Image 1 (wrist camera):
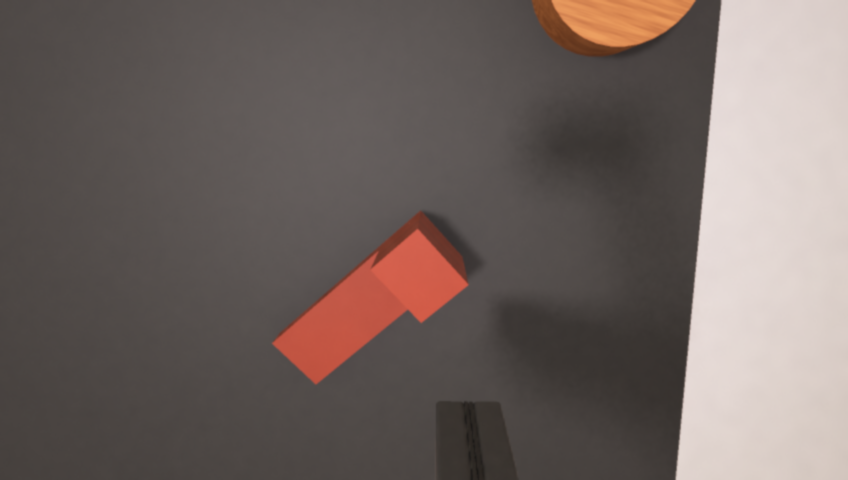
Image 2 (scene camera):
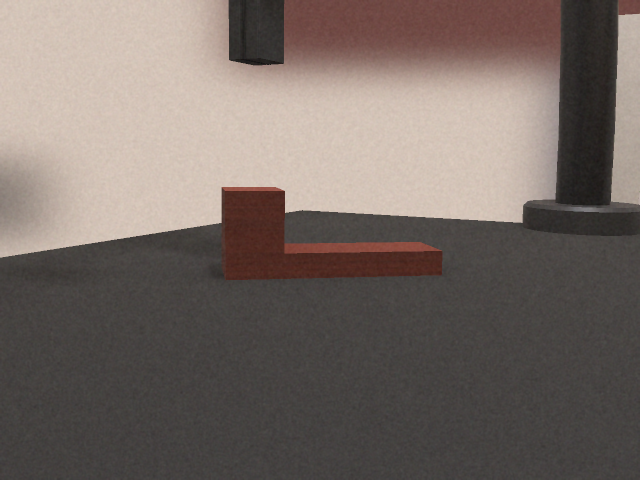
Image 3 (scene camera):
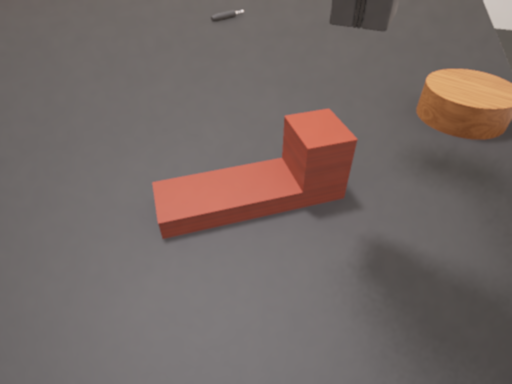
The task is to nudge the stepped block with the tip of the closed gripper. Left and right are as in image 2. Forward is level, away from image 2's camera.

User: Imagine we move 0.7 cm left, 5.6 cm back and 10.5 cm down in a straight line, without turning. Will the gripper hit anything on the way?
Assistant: Yes
